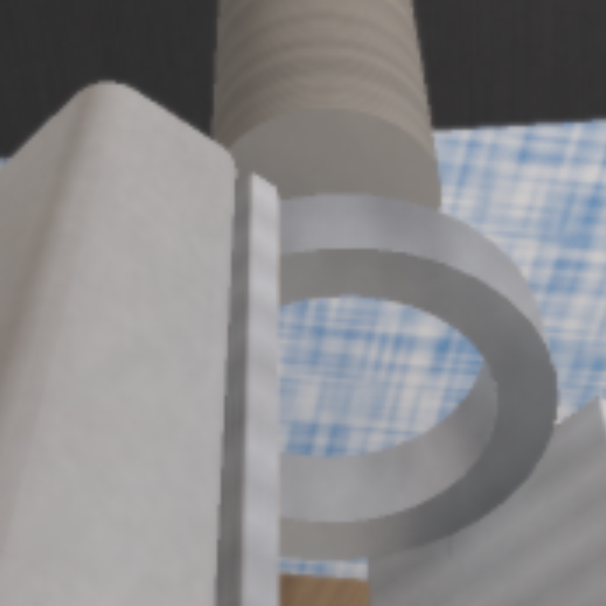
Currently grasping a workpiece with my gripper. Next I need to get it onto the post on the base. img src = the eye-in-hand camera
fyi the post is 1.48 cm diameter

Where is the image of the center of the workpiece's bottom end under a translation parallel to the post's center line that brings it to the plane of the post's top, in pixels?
[325, 190]

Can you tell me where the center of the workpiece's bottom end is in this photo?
[334, 352]

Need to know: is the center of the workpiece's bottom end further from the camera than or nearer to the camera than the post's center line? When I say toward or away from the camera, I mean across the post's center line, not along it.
nearer

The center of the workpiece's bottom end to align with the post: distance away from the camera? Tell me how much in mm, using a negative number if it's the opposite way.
0.7

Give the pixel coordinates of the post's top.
[325, 198]

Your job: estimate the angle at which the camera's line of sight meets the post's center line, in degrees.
44.8 deg

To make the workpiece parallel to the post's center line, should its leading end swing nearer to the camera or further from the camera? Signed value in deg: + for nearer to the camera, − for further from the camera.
2.3

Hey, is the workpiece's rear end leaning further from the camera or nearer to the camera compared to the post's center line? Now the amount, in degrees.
nearer, 2.3 deg

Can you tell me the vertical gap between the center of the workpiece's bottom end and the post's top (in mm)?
12.0 mm

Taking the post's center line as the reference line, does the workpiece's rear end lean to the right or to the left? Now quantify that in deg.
right, 1.0 deg

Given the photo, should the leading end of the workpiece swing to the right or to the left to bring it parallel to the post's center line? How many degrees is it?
right, 1.0 deg

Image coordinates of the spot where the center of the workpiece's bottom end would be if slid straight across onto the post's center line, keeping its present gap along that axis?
[334, 360]

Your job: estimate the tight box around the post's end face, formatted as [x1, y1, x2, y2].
[208, 108, 440, 282]
